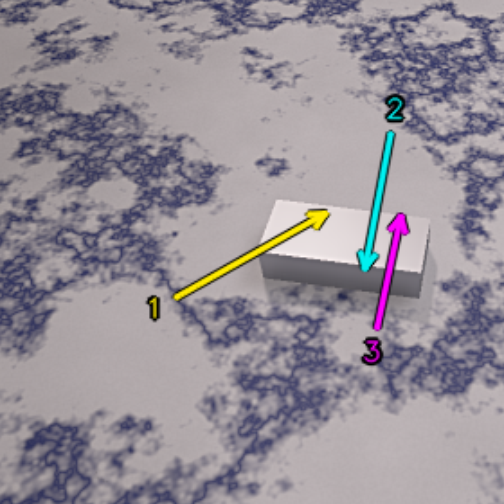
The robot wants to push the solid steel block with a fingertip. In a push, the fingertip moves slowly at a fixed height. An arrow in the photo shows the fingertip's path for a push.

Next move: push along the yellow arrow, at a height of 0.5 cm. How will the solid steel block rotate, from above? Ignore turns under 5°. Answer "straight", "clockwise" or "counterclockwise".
clockwise
